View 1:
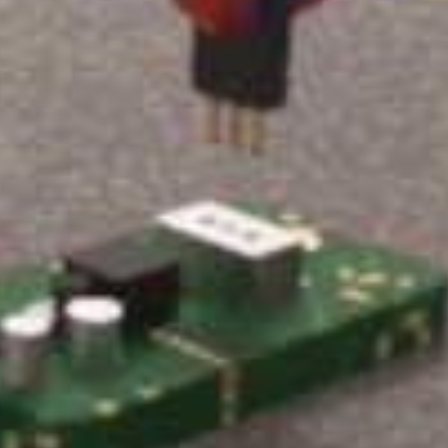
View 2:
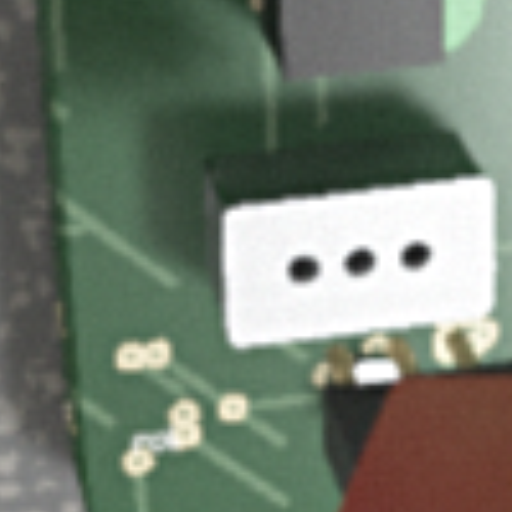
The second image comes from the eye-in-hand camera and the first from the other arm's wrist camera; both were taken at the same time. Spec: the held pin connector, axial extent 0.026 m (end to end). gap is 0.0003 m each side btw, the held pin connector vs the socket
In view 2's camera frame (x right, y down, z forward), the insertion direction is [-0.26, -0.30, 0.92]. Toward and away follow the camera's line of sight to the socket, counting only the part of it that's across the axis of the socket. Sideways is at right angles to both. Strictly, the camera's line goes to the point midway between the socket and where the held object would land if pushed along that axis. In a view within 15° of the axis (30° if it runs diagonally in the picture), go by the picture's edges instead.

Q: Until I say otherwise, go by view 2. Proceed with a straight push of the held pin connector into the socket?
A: Yes. It's lined up and straight, so slide it straight in.
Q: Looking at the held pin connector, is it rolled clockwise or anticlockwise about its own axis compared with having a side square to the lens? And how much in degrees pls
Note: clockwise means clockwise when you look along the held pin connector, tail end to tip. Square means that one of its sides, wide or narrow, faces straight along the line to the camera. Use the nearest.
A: 20.8° clockwise
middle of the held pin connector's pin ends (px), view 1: (235, 149)
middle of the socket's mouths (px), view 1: (230, 228)
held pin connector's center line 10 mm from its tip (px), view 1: (239, 69)
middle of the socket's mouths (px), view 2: (360, 263)
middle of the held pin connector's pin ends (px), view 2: (396, 346)
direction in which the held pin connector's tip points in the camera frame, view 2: [-0.26, -0.31, 0.91]
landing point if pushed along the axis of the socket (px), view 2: (356, 262)
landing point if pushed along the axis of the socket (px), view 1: (230, 229)
